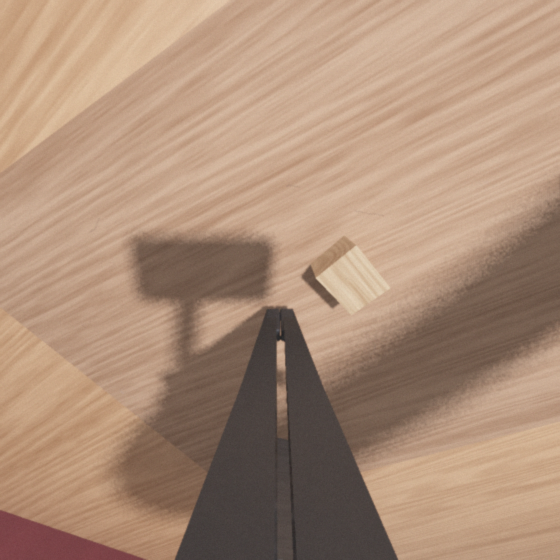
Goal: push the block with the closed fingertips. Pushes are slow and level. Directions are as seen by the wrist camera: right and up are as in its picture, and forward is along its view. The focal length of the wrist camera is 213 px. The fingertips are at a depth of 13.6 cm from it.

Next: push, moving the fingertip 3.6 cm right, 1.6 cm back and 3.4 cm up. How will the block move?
It slides, and turns clockwise by about 55° (seen from above).
